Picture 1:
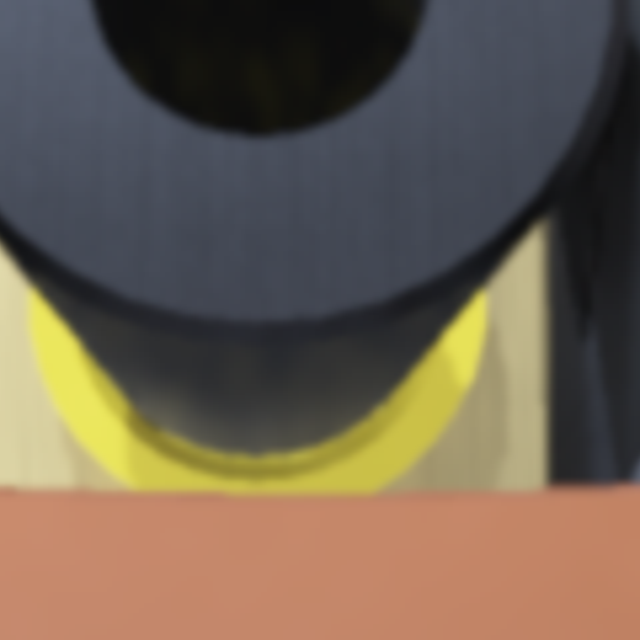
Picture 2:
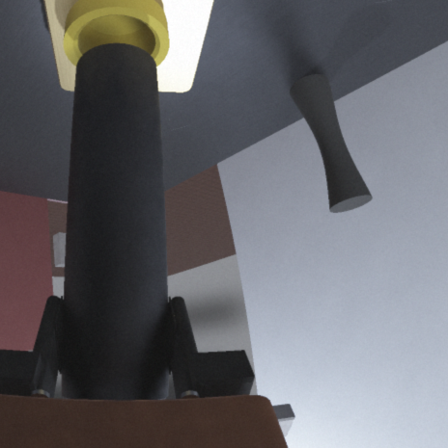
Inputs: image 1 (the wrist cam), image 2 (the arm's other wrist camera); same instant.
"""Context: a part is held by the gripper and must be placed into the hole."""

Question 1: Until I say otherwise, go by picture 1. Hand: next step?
It's lined up and straight, so guide it straight in.
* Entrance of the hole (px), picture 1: (257, 298)
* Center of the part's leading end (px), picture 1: (257, 285)
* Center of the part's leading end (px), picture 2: (116, 70)
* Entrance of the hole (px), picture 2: (116, 46)
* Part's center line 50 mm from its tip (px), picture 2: (116, 169)
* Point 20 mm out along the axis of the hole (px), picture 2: (116, 78)
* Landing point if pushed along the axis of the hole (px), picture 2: (116, 46)
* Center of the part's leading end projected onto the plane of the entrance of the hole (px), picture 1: (257, 301)
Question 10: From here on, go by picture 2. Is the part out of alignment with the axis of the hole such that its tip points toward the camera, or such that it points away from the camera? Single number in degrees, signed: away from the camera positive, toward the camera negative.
-0.3
